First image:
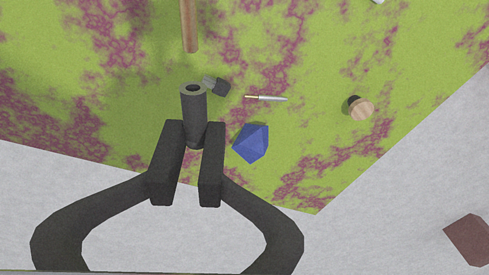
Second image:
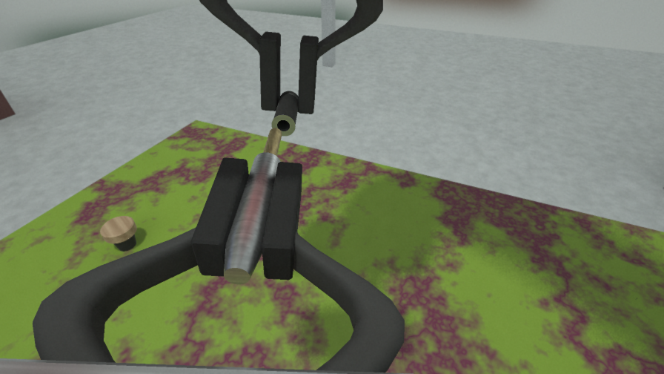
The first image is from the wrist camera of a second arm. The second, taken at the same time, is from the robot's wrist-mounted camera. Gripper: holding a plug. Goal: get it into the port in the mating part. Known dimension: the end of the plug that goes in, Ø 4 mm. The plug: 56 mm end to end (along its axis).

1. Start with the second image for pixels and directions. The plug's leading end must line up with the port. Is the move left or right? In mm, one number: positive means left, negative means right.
-1.9

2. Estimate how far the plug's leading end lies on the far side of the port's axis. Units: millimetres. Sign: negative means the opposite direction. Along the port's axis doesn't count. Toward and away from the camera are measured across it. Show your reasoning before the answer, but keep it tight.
The second image: tip at (275, 132), port at (283, 125)
The first image: tip at (190, 51), port at (192, 87)
Let g be the gap along the axis, d the offset away from the second image's camera, and s the offset to the right in the second image
s ≈ -1.9 mm
In the second image it looks 2.7 mm out along the axis: 0.47 g + 0.88 d + 0.01 s = 2.7
In the first image it looks 9.3 mm out along the axis: 0.87 g + 0.46 d + 0.2 s = 9.3
Solving: g = 13.2 mm, d = -4.0 mm
Answer: -4.0
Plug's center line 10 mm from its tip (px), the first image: (187, 9)
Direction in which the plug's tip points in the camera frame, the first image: [-0.07, 0.76, 0.64]
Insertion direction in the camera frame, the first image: [-0.07, 0.76, 0.65]
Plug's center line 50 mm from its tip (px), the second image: (243, 252)
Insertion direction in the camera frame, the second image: [-0.01, -0.60, 0.80]
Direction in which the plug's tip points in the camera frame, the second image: [-0.01, -0.60, 0.80]
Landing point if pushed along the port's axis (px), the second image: (280, 114)
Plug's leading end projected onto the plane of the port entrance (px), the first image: (194, 95)

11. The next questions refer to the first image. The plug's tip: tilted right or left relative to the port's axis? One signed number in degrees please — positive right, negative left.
0
